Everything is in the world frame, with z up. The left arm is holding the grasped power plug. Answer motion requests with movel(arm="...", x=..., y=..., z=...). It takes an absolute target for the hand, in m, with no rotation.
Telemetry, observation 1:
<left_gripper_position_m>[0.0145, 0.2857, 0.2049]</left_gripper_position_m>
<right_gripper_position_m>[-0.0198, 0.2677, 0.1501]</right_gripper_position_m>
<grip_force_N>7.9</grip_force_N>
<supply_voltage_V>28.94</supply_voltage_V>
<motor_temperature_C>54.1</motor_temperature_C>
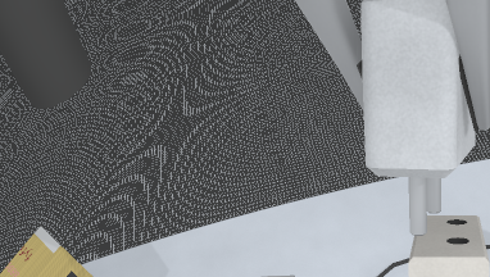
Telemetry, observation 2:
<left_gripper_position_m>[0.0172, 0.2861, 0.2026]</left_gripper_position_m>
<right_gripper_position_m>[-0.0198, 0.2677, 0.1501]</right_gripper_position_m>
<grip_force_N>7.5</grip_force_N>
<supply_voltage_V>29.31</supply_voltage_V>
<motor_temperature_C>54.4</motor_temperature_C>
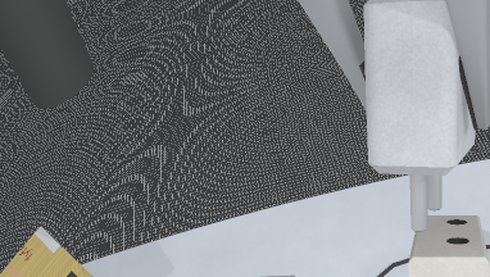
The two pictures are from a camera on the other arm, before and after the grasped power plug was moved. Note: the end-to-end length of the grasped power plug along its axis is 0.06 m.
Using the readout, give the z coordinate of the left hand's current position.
0.2026 m
